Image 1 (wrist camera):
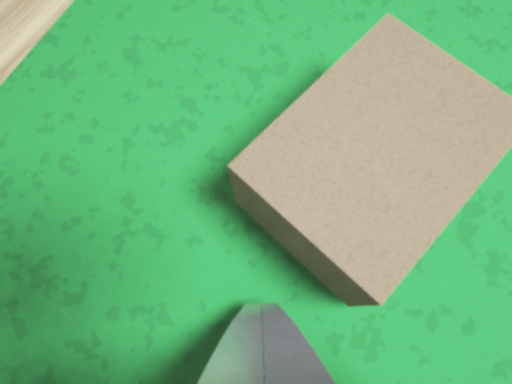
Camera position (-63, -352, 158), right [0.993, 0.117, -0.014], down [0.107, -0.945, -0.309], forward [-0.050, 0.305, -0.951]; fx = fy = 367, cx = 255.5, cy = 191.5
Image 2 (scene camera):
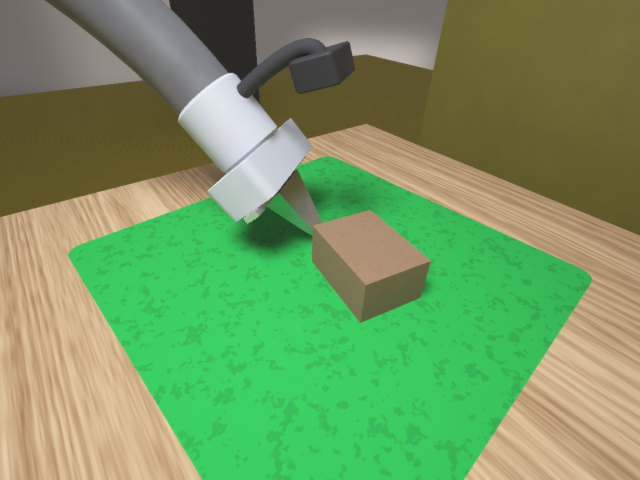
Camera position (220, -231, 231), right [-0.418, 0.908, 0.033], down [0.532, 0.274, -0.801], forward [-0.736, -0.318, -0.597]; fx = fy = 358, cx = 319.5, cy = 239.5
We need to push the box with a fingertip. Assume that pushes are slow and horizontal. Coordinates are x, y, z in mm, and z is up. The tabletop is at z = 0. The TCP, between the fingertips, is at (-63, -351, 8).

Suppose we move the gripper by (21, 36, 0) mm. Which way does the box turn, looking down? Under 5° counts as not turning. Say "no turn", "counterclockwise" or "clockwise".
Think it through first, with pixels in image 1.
The push goes from (261, 308) to (321, 224).
In image 1, it goes mostly up.
The center of mass is at (367, 163). Projected to the push's height, it's at (359, 175).
The push's line passes through the center of mass.
Pushing up, through the center of mass, slides it with almost no turn.
Answer: no turn
